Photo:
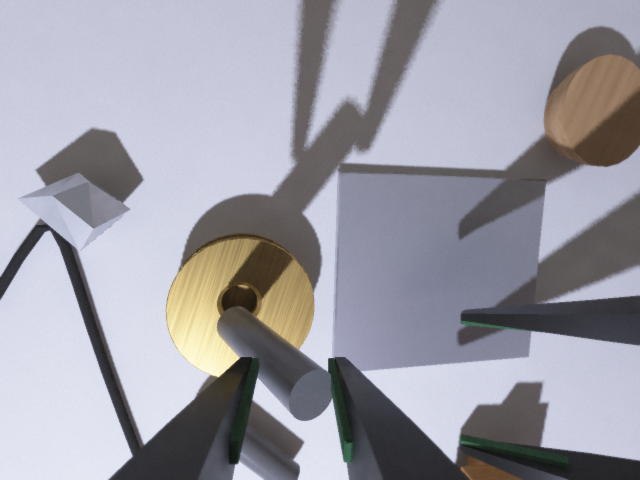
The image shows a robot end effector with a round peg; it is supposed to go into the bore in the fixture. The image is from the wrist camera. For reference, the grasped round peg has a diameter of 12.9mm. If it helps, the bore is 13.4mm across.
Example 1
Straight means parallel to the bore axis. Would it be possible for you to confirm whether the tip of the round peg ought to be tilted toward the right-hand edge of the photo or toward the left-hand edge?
It ought to be tilted toward the right-hand edge.
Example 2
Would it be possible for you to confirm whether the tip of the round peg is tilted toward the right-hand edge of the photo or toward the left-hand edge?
It is tilted toward the left-hand edge.
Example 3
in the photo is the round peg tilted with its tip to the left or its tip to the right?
left
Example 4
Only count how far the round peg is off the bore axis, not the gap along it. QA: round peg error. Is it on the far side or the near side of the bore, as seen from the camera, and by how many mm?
Far side, 4.9 mm
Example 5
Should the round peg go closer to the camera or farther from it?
Closer
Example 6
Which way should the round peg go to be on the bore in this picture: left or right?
right
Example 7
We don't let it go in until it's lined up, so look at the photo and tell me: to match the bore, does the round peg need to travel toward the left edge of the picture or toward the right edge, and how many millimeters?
Toward the right edge, 2.1 mm
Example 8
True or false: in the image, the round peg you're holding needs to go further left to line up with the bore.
False
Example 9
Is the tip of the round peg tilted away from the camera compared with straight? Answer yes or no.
no
